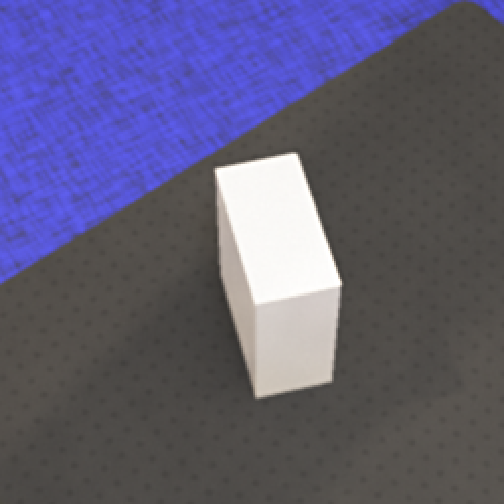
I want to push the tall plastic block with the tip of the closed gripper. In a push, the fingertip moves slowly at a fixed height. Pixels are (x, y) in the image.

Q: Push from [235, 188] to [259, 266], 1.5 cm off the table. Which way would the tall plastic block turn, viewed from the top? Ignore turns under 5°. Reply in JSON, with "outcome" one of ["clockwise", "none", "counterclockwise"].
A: {"outcome": "none"}
